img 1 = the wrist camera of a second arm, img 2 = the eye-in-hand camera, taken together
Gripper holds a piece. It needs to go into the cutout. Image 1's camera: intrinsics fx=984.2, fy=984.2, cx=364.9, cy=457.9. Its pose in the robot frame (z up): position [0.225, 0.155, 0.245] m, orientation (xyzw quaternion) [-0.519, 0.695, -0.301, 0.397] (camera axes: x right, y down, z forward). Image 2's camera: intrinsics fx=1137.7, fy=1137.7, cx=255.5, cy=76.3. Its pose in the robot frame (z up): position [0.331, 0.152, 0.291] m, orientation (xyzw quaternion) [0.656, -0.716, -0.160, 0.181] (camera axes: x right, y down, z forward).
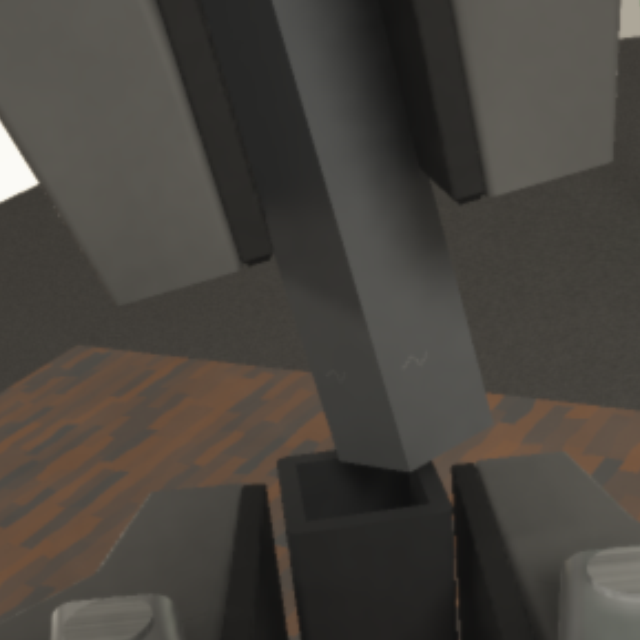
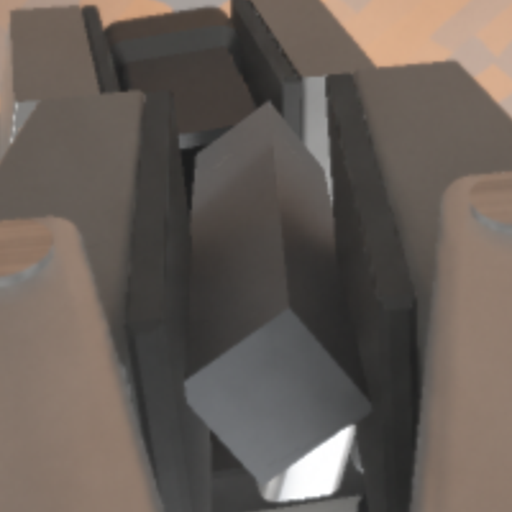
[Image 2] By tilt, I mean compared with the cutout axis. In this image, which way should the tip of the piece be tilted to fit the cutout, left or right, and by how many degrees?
Left, 8 degrees
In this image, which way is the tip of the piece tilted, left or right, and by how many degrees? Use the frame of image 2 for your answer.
Right, 8 degrees
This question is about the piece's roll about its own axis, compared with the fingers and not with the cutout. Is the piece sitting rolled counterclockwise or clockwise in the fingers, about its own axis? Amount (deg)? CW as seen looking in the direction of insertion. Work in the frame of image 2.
33° counterclockwise
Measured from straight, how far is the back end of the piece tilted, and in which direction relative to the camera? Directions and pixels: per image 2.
12°, toward the camera
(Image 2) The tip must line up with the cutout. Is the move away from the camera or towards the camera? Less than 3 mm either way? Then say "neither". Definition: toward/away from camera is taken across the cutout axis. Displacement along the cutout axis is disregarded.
neither
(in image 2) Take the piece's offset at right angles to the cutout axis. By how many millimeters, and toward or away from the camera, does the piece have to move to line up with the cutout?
1.0 mm away from the camera.
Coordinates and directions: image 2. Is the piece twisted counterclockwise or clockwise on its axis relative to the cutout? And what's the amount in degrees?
32° counterclockwise
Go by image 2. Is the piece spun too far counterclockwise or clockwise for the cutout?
Counterclockwise
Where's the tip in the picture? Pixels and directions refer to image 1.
(415, 442)
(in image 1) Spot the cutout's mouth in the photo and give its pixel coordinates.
(359, 482)
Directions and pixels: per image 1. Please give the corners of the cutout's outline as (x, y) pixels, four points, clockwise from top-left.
(295, 463), (407, 448), (430, 503), (306, 521)
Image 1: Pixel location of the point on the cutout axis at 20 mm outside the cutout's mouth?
(329, 165)
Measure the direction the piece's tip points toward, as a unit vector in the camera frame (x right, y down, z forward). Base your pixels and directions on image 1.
[0.28, 0.91, 0.31]
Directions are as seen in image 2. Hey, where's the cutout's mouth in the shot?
(211, 184)
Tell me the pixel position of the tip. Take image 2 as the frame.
(260, 161)
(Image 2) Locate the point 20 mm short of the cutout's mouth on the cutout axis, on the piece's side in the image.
(264, 331)
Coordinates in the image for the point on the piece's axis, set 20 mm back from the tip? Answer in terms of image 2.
(267, 268)
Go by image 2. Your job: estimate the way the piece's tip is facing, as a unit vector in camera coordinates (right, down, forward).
[-0.02, -0.27, 0.96]
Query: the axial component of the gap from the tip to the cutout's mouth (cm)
0.13
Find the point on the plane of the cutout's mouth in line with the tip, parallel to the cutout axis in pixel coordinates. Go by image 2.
(257, 154)
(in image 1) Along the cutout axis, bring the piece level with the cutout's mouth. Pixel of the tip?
(416, 460)
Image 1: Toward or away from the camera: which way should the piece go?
Toward the camera
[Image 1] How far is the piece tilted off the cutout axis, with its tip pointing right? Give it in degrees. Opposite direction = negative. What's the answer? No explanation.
12
